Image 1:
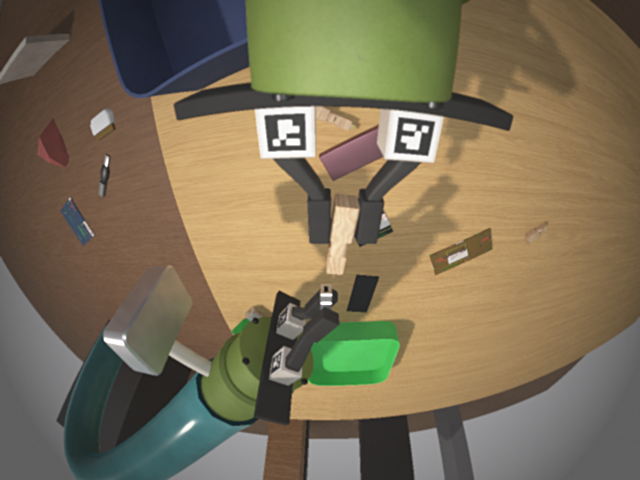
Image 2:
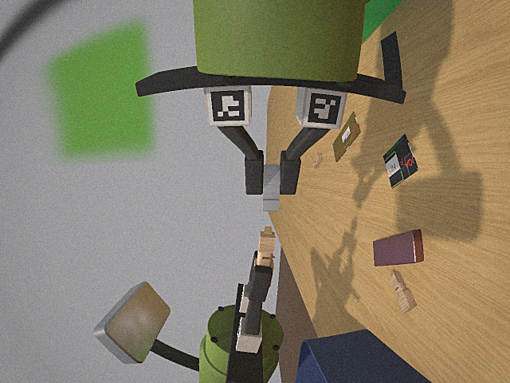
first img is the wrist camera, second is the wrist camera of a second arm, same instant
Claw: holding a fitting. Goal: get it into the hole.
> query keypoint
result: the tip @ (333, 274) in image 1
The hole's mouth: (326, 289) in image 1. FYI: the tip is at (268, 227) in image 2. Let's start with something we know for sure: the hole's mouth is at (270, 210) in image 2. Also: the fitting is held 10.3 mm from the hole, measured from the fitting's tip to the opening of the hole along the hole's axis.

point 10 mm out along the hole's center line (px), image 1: (326, 274)
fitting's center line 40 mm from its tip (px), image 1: (347, 201)
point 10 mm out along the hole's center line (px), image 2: (270, 228)
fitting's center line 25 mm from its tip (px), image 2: (264, 263)
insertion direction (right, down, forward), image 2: [0.00, -0.99, -0.15]
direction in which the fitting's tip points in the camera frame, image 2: [0.08, -0.96, -0.25]
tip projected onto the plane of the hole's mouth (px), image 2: (268, 208)
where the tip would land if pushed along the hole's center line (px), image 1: (332, 290)
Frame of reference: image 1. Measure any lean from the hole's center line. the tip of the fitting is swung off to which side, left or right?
left
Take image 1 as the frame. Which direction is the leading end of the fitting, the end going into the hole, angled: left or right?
left
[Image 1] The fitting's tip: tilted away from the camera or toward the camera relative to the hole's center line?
away
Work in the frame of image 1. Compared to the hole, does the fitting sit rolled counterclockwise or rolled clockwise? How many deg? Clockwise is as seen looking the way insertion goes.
Can't tell exactly from this view: somewhere between 26° clockwise and 4° counterclockwise. A closer look or another angle would help.
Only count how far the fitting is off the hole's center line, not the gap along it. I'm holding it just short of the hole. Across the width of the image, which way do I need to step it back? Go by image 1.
To the left.
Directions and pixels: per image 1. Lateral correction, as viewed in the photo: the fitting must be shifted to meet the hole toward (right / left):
Left
